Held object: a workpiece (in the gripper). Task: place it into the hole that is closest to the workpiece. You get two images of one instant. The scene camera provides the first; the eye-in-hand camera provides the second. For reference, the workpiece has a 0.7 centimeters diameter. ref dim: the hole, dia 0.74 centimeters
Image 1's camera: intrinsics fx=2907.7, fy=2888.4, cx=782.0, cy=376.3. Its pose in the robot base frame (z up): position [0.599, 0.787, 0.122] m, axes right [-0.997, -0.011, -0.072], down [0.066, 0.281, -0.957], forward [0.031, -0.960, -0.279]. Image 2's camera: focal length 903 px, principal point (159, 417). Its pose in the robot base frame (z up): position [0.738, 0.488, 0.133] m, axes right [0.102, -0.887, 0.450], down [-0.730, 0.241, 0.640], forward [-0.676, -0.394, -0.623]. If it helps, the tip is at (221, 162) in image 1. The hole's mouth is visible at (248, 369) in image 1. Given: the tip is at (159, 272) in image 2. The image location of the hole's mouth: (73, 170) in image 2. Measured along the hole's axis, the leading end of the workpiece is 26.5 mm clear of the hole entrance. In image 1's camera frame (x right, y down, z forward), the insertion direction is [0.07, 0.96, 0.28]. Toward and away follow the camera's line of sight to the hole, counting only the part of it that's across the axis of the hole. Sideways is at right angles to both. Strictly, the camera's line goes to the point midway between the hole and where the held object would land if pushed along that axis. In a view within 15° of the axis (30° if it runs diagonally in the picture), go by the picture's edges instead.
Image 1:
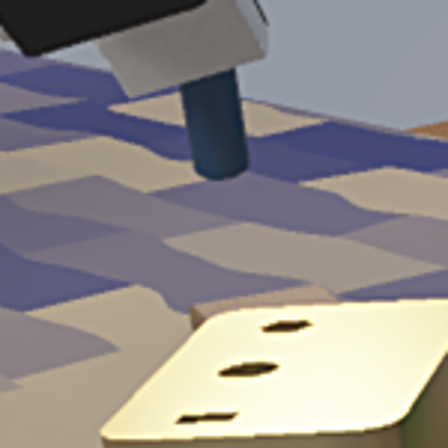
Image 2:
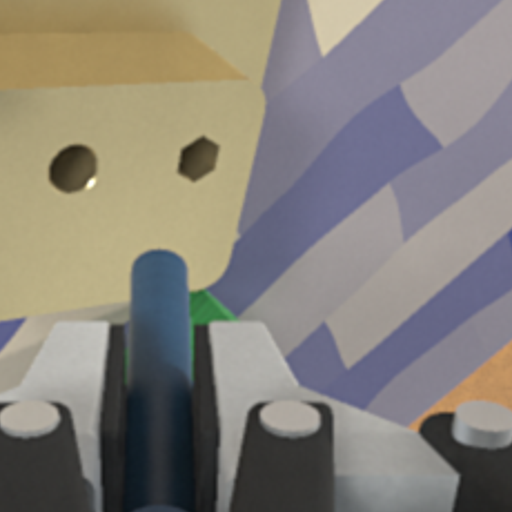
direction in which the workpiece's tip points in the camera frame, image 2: [0.00, -0.73, 0.68]

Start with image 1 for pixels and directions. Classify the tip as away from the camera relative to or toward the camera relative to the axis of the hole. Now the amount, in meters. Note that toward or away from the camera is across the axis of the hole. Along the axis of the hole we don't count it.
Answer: 0.0000 m

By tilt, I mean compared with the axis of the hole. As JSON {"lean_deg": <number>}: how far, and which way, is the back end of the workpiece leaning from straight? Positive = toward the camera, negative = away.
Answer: {"lean_deg": 27}

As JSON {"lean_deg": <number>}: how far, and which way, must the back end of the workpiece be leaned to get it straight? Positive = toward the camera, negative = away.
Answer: {"lean_deg": -27}
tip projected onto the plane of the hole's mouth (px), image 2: (74, 169)
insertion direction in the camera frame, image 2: [-0.45, -0.64, 0.62]

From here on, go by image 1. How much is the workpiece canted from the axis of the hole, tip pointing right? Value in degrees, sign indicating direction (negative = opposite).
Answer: +2

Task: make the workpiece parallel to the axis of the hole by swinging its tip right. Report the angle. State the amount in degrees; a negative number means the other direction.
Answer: -2
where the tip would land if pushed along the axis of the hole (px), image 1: (248, 369)
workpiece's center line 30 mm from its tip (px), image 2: (159, 460)
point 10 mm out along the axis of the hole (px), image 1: (238, 292)
